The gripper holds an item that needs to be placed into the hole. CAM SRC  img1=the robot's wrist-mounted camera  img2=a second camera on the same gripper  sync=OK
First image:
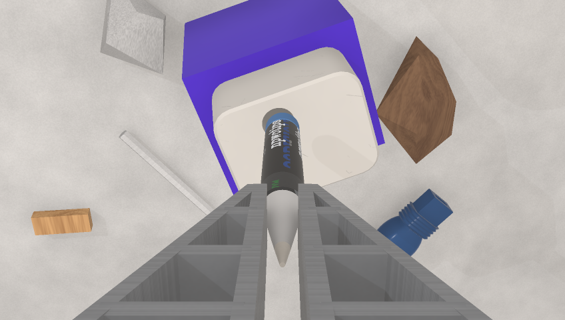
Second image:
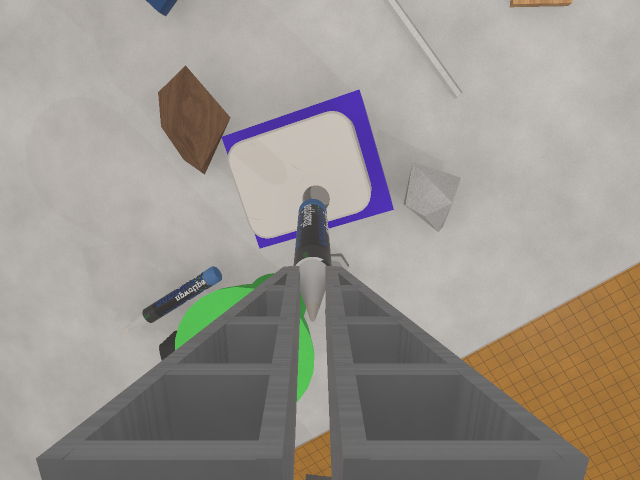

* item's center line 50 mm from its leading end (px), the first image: (282, 184)
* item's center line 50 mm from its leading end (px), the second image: (312, 256)
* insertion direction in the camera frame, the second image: [0.13, -0.22, 0.97]
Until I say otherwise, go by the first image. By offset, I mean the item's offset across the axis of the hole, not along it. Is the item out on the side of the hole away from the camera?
No
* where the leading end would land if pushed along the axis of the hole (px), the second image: (316, 207)
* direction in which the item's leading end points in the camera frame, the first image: [0.00, -0.36, 0.93]
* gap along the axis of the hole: 12 mm
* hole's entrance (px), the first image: (278, 122)
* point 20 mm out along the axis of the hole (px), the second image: (310, 205)
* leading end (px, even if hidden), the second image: (312, 211)
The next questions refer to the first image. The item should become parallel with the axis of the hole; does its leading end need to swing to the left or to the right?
left
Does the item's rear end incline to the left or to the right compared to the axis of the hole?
left
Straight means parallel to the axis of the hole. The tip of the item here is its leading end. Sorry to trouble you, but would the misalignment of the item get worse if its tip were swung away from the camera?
Yes
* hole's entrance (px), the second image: (316, 199)
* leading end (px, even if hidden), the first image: (282, 128)
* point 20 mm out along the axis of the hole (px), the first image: (285, 148)
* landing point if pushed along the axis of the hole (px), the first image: (278, 113)
